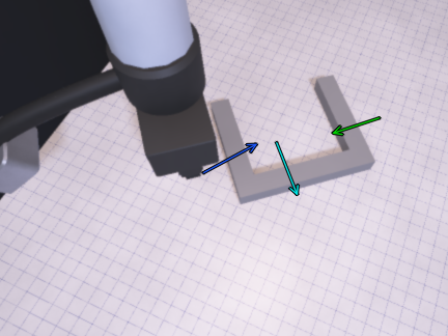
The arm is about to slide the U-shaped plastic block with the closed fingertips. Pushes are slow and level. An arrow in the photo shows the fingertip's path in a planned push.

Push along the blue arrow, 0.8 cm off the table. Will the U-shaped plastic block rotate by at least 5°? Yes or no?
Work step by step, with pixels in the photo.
The push goes from (203, 172) to (256, 144).
In the photo, it goes mostly right.
The center of mass is at (294, 147).
The push's line passes above the center of mass.
Pushing right, above the center of mass, turns it clockwise.
Answer: Yes
